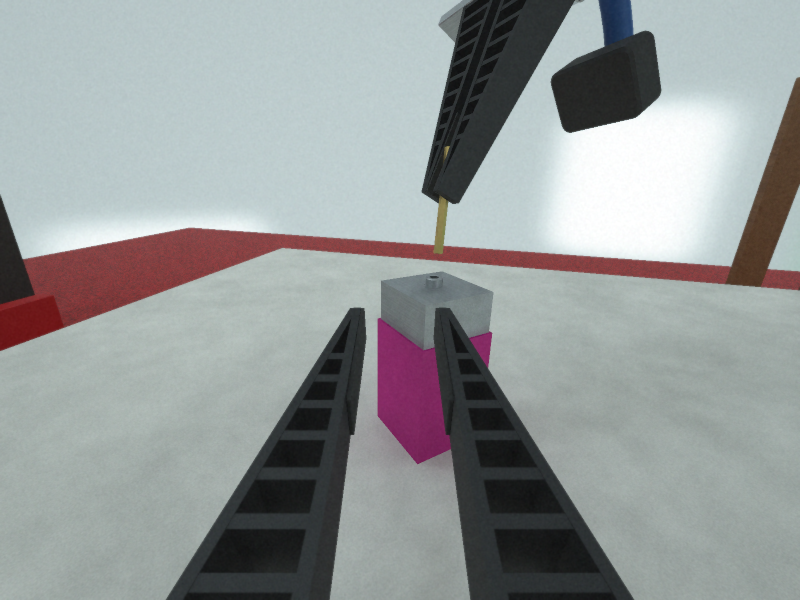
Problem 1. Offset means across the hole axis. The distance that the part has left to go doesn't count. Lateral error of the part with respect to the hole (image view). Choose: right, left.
Right
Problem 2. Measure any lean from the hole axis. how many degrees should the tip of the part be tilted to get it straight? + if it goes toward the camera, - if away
-12.2°
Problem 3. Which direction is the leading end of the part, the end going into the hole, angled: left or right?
left
